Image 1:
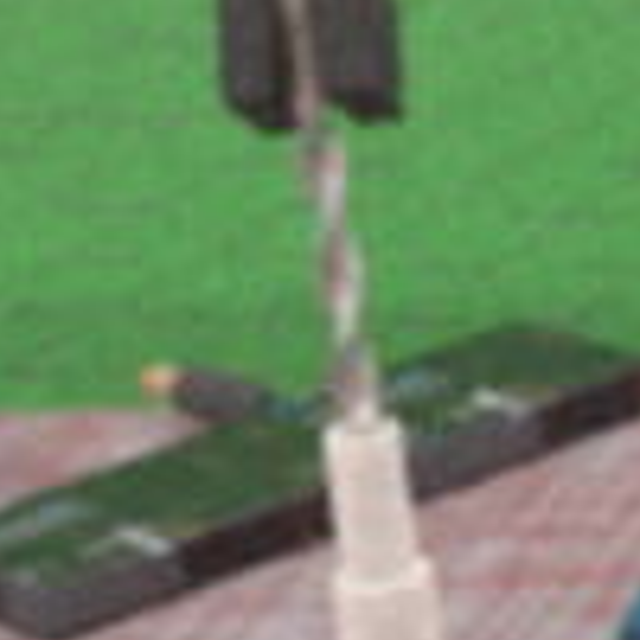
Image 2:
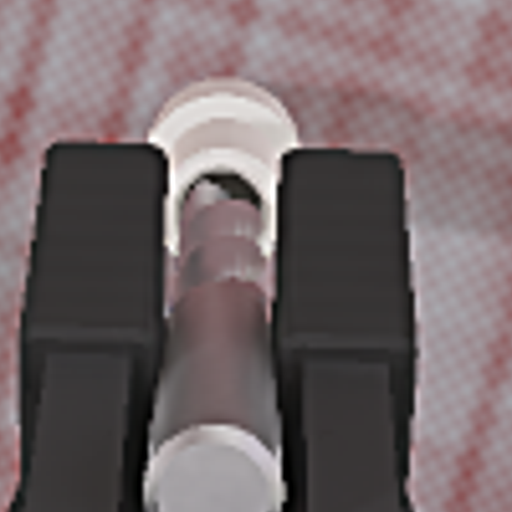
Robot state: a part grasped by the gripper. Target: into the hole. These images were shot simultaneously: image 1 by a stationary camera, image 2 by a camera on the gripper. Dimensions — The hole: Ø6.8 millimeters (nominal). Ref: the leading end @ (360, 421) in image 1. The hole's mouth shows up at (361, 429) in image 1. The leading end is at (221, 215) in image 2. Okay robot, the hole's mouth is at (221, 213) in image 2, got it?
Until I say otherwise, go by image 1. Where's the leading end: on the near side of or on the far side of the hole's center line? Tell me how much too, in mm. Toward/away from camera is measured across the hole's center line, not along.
0.0 mm
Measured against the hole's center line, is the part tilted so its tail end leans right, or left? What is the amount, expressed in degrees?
0 degrees
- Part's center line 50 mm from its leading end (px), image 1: (311, 82)
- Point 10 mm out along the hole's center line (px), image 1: (351, 362)
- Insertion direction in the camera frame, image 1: [0.11, 0.97, 0.20]
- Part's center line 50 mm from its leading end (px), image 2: (217, 346)
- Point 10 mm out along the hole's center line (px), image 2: (221, 233)
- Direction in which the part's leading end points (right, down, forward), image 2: [0.01, -0.11, 0.99]
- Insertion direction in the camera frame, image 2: [0.01, -0.11, 0.99]
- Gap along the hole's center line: 1.1 mm
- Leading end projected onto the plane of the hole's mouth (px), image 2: (221, 213)
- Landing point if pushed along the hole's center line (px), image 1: (361, 429)
